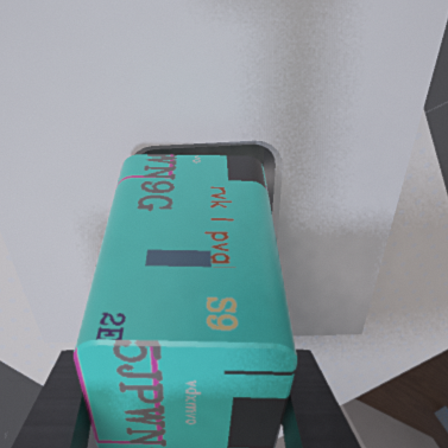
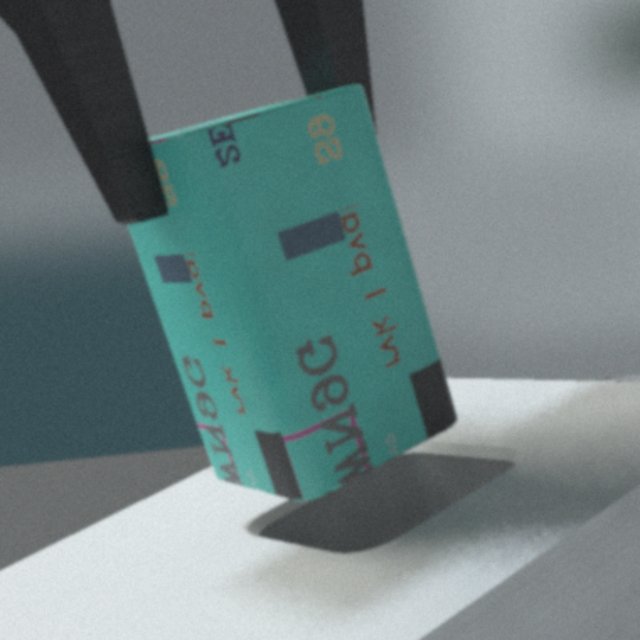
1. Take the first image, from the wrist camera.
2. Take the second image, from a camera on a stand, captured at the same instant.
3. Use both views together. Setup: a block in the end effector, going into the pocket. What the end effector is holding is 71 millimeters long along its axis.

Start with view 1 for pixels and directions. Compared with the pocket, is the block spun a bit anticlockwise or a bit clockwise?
clockwise
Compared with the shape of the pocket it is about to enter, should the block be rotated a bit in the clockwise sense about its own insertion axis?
No
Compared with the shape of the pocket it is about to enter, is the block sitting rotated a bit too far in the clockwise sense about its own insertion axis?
Yes
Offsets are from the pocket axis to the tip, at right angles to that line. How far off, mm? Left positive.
5 mm
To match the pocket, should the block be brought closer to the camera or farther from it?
Farther
